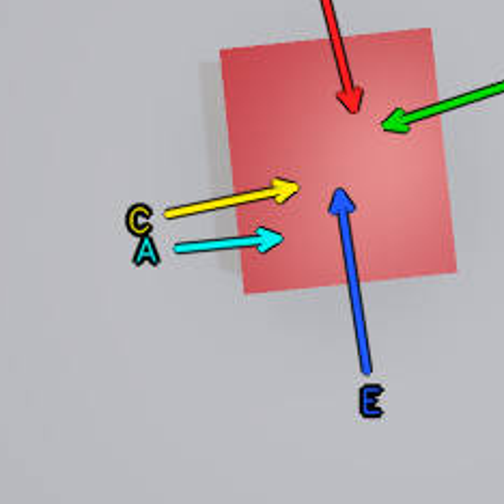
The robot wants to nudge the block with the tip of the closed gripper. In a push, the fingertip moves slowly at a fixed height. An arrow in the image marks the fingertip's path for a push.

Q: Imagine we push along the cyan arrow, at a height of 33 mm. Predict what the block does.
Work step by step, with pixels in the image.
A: The push goes from [177, 248] to [277, 238].
In the image, it goes mostly right.
The center of mass is at [337, 171]. Projected to the push's height, it's at [337, 163].
The push's line passes below the center of mass.
Pushing right, below the center of mass, turns it counterclockwise.
Answer: It slides, and turns counterclockwise by about 15° (seen from above).
